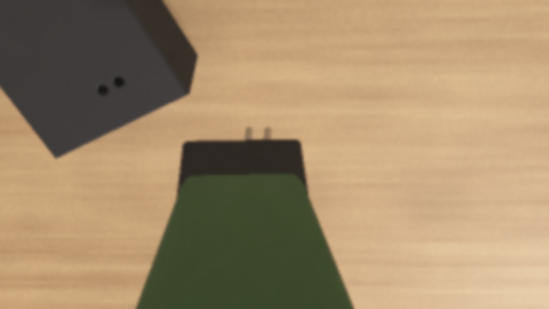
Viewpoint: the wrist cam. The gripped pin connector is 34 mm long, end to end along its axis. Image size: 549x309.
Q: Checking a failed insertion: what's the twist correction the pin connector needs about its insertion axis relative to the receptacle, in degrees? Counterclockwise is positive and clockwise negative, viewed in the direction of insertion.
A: 29°
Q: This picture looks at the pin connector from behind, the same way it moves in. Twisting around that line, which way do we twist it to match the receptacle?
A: Counterclockwise.
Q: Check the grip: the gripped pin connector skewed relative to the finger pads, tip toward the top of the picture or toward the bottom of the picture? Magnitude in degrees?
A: Can't tell exactly from this view: probably between 21° up and 9° down. A closer look or another angle would help.
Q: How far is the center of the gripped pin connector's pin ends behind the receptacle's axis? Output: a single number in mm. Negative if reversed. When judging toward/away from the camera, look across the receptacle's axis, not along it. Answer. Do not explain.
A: 1.7
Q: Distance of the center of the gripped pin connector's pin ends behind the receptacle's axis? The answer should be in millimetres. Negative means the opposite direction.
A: 1.7
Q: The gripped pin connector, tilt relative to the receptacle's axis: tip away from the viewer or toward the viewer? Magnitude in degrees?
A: Can't tell exactly from this view: probably between 17° toward and 12° away. A closer look or another angle would help.
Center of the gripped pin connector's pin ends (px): [258, 129]
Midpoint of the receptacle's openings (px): [110, 86]
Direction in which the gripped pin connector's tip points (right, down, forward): [0.05, -0.38, 0.92]
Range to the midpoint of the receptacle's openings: 14.9 cm
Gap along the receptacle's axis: 1.3 mm
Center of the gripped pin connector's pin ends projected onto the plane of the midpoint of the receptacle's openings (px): [258, 126]
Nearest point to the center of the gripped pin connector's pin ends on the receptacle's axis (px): [109, 89]
